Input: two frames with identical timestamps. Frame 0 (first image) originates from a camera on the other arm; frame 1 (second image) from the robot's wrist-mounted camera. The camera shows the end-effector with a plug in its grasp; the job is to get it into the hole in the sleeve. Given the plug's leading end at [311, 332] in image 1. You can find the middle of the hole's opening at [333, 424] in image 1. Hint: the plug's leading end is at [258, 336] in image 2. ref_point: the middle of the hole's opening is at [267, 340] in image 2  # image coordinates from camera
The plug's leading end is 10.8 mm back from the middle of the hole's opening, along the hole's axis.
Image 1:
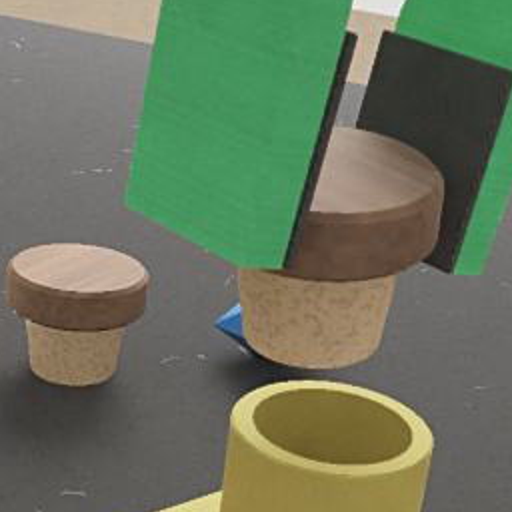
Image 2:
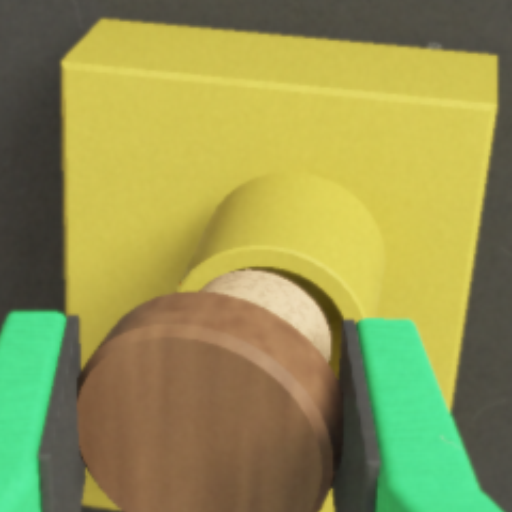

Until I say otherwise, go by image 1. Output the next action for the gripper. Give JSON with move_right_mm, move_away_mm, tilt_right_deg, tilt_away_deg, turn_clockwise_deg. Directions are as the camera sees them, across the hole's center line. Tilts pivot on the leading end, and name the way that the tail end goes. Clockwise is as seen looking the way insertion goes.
{"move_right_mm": 4.7, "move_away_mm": -4.7, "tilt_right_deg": 3, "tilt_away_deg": 7, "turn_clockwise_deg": 0}
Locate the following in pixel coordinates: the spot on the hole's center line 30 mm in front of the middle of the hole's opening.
[366, 213]
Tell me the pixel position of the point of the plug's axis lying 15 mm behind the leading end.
[319, 231]
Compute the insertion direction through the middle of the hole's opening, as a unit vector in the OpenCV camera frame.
[-0.14, 0.90, 0.42]
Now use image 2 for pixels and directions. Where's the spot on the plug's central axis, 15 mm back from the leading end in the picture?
[221, 402]
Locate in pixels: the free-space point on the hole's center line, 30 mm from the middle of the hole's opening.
[226, 470]
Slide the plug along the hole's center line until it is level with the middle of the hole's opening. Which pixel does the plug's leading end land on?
[271, 296]
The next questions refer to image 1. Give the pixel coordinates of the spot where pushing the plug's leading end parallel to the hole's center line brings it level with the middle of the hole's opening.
[301, 404]
